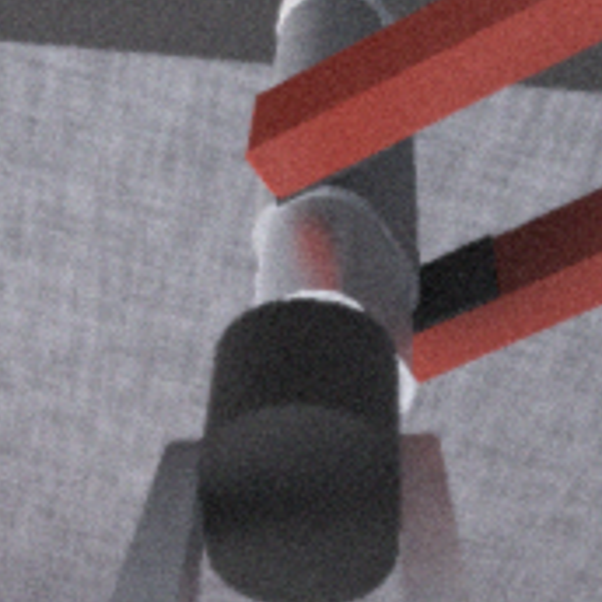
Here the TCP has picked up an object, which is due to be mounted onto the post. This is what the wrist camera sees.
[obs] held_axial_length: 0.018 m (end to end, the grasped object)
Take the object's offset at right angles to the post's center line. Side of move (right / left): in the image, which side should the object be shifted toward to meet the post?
Right

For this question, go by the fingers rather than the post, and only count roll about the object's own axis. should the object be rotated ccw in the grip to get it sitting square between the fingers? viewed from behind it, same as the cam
yes

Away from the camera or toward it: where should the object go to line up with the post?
Away from it

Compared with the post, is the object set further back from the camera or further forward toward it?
Further forward

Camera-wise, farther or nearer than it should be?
Nearer

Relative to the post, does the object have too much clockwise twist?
Yes.
